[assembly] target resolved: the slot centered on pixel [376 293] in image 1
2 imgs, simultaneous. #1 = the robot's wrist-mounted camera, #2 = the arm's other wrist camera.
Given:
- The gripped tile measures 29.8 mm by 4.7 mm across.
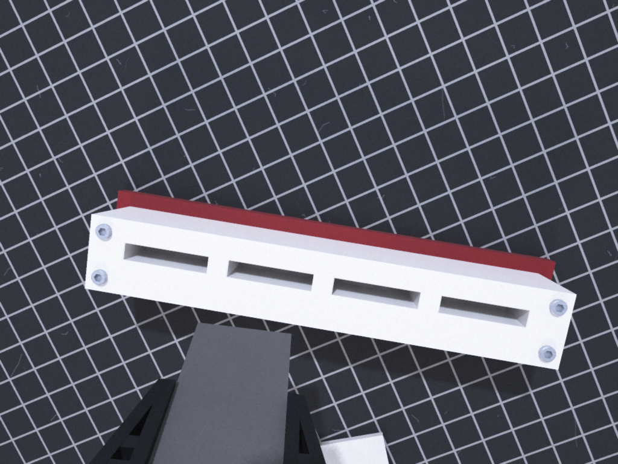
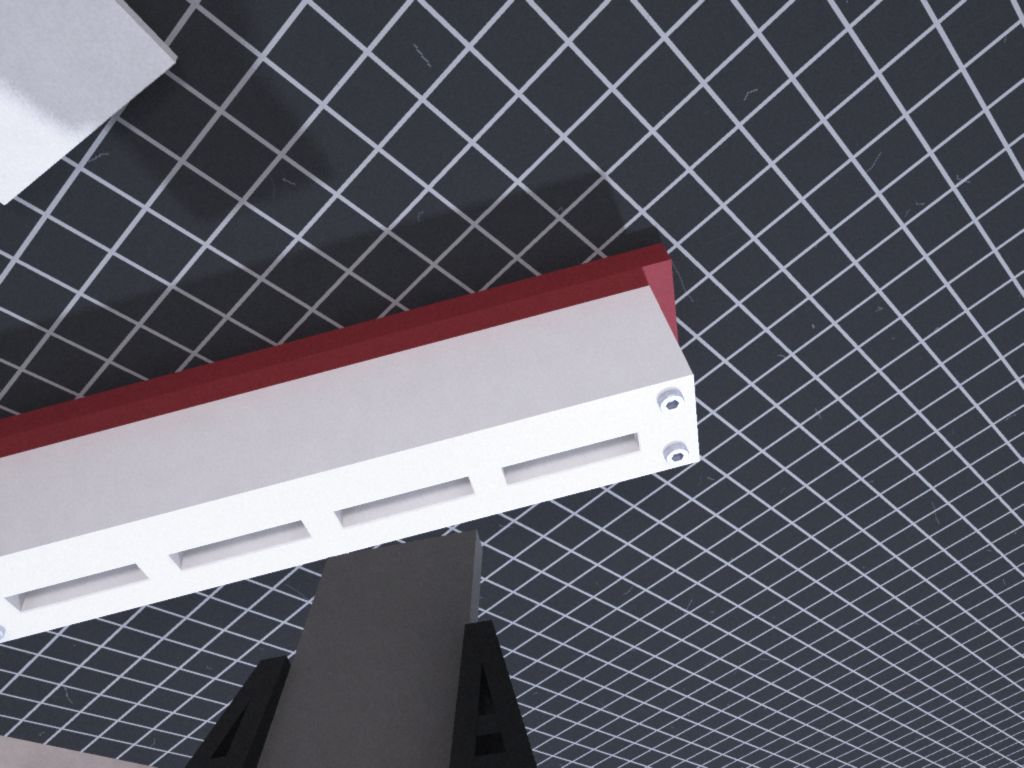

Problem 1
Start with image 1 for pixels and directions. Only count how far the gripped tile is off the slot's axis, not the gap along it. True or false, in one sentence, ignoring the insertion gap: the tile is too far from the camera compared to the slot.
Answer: True, it is too far from the camera.
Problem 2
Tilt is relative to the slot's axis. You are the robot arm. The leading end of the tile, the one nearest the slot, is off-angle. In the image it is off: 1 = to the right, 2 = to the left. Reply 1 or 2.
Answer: 2
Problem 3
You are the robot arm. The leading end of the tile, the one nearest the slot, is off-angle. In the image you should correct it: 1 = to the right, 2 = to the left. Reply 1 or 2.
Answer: 1
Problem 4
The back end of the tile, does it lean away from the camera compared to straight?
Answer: Yes
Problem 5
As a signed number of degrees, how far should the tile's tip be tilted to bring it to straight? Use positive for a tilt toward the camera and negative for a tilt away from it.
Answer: -17.4°
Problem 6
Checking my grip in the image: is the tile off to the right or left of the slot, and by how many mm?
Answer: Left, 42 mm
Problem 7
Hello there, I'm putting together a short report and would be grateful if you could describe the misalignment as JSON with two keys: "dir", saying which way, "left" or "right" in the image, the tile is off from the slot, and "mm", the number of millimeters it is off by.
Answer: {"dir": "left", "mm": 42}
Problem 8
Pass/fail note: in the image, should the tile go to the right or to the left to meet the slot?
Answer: To the right
